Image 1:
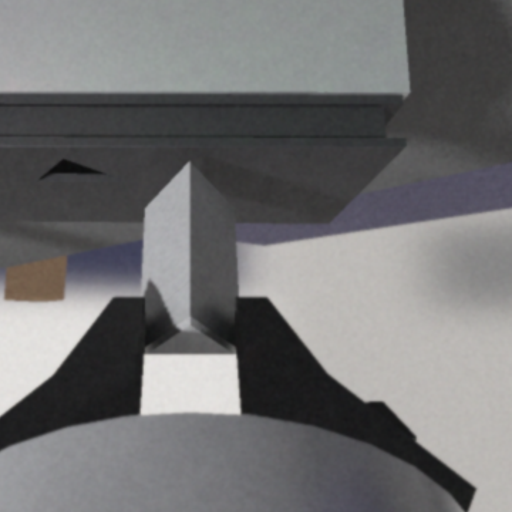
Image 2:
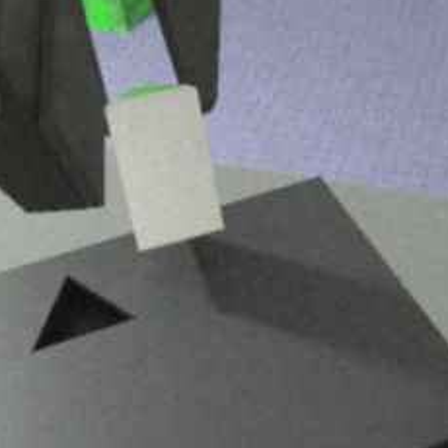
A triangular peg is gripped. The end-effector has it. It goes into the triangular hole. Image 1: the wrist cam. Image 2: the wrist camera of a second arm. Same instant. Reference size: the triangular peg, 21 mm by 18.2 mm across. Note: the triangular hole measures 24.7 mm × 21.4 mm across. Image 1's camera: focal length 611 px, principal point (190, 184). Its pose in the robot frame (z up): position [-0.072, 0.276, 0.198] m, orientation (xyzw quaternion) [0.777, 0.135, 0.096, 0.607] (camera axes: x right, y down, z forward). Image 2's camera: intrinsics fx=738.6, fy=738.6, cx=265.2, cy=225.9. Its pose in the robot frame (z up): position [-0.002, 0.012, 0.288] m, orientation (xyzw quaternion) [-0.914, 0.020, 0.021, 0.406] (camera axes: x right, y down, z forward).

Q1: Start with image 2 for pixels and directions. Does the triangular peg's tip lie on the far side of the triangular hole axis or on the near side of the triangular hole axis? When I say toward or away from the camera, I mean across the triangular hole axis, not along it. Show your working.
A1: Image 2: leading end at (177, 235), triangular hole at (78, 313)
Image 1: leading end at (189, 190), triangular hole at (76, 174)
Let g be the gap along the axis, d the offset away from image 2's camera, and s the offset to the right in image 2
s ≈ 27.5 mm
In image 2 it looks 10.4 mm out along the axis: 0.7 g + 0.71 d - 0.08 s = 10.4
In image 1 it looks 1.9 mm out along the axis: 0.97 g - 0.25 d - 0.04 s = 1.9
Solving: g = 6.1 mm, d = 11.7 mm
Answer: far side

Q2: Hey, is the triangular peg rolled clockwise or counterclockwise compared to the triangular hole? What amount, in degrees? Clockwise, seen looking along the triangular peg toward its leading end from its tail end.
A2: clockwise, 2°

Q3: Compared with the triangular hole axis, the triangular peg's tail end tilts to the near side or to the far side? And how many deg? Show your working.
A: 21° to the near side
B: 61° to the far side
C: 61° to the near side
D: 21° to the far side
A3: If it were straight, the triangular peg would be seen about 48° from end-on
It's seen about 69° from end-on
Its tail end leans 69 - 48 = 21° to the far side, so its leading end points to the near side
Answer: D

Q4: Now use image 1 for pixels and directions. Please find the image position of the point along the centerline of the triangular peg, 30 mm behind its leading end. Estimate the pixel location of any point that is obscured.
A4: (190, 314)

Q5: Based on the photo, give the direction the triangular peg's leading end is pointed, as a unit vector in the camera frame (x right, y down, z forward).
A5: [0.00, -0.82, 0.58]

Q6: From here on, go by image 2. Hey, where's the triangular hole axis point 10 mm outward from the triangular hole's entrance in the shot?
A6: (68, 284)

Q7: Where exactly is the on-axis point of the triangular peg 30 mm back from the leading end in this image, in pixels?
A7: (151, 117)

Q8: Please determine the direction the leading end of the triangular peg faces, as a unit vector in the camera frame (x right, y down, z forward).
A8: [0.16, 0.92, 0.37]

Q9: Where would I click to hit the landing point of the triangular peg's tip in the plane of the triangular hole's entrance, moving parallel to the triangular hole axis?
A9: (180, 252)

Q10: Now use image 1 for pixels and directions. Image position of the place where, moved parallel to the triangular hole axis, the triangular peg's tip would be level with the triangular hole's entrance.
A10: (190, 164)

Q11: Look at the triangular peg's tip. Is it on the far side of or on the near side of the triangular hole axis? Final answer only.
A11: near side

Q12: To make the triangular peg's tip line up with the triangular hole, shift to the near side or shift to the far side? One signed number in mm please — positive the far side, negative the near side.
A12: 13.3
